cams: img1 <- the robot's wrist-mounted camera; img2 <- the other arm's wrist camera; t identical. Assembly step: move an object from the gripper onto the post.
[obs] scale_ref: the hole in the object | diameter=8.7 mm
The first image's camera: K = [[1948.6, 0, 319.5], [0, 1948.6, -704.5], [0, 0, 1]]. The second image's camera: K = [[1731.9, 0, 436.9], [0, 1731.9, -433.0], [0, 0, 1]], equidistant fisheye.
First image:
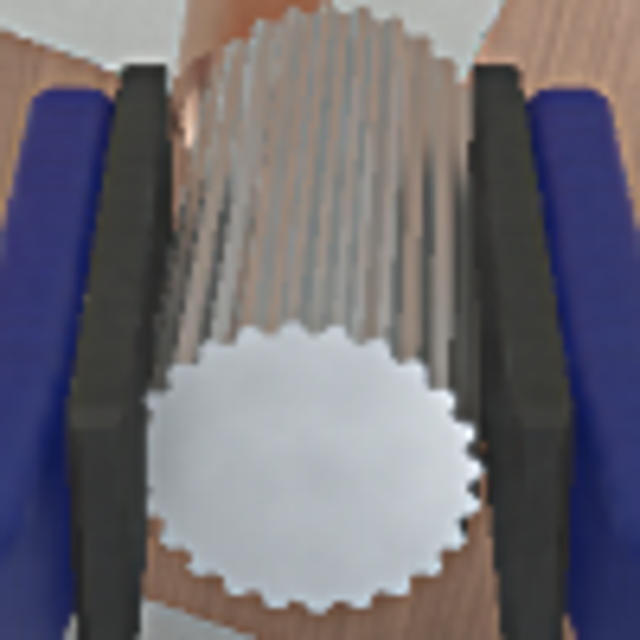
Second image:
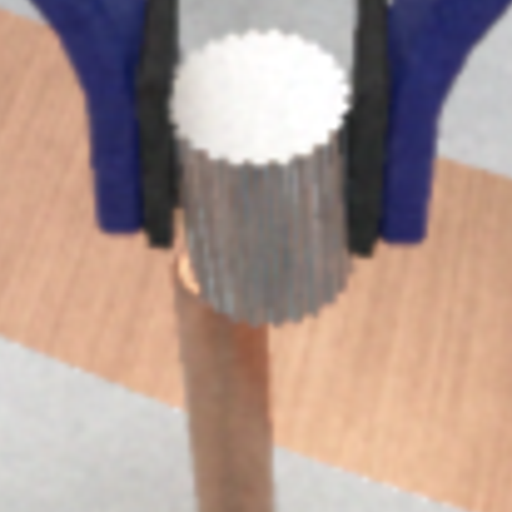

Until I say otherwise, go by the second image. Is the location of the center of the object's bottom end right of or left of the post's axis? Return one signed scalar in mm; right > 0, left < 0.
4.7
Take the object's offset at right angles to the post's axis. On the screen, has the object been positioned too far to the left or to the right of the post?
It has been positioned too far to the right.
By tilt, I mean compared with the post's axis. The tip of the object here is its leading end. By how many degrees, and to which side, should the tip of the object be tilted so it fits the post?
3° to the left
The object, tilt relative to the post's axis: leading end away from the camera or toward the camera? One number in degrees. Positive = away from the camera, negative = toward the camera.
0
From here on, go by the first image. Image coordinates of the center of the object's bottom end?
[337, 125]
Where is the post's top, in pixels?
[248, 121]
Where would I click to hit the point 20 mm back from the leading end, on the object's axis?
[308, 438]
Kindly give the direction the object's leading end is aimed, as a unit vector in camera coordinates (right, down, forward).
[0.07, -0.24, 0.97]
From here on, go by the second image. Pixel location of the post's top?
[218, 266]
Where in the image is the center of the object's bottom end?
[272, 262]
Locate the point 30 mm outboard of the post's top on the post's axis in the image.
[204, 26]
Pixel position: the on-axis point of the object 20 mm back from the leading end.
[257, 110]
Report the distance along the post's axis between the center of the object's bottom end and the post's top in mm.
0.5 mm
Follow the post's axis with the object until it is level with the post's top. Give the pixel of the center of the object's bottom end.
[272, 265]
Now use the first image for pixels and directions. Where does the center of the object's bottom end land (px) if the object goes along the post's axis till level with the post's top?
[338, 119]
